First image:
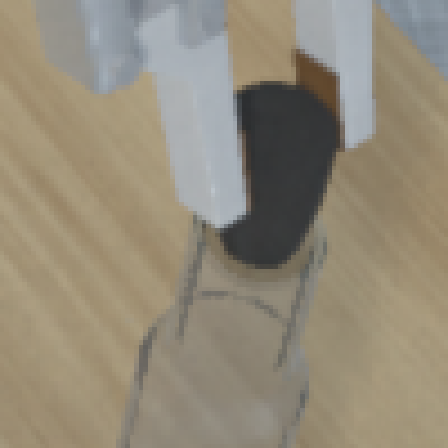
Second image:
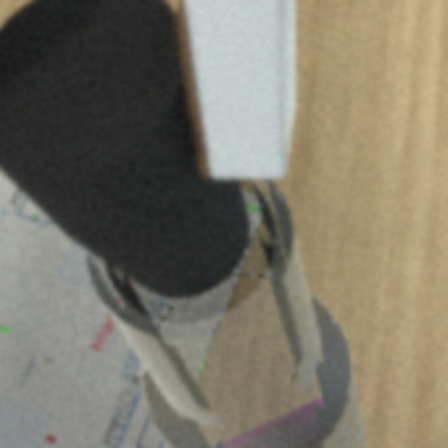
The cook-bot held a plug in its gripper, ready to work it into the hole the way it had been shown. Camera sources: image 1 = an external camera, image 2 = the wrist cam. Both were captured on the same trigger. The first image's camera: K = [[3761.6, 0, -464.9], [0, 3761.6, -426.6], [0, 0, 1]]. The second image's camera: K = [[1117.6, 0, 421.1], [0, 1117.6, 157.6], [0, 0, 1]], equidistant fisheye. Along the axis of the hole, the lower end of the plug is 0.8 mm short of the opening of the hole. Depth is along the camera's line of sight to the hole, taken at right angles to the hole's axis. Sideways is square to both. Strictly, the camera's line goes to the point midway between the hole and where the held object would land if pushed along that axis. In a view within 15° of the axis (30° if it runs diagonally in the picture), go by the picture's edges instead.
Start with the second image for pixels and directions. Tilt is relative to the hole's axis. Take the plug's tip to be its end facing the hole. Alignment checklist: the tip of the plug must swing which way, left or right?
left

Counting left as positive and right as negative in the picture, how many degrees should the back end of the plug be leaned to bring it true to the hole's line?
-6.3°
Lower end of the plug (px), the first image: (260,231)
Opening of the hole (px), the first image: (259,234)
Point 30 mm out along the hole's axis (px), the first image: (290,115)
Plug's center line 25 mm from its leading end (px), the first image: (275,145)
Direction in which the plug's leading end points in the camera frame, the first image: [0.06, 0.63, 0.78]
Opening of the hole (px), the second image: (188,239)
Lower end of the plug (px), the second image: (185,236)
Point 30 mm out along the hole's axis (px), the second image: (113,57)
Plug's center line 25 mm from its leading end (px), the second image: (90,98)
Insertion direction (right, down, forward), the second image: [0.00, 0.50, 0.87]
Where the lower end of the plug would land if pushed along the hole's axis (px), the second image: (187,240)
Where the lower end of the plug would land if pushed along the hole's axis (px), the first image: (259,234)
